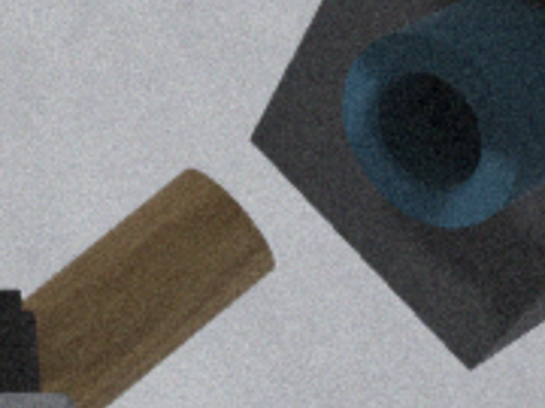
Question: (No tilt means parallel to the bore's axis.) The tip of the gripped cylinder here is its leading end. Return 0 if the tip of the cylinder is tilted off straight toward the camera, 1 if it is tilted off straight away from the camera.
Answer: 0
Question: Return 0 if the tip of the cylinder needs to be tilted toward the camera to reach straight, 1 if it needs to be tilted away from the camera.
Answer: 1
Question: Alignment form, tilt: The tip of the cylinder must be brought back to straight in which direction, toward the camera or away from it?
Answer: The tip must be brought back 21° away from the camera.
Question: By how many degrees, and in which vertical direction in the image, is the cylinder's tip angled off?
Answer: 11° up
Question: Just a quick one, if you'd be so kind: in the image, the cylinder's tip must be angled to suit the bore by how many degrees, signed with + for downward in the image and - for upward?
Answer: +11°
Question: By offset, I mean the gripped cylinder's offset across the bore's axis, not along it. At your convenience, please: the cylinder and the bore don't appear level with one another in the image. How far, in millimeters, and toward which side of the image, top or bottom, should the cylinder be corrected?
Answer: Toward the bottom, 1.6 mm
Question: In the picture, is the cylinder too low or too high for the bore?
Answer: It's too high in the picture.
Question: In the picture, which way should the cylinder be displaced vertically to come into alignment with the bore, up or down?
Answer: Down
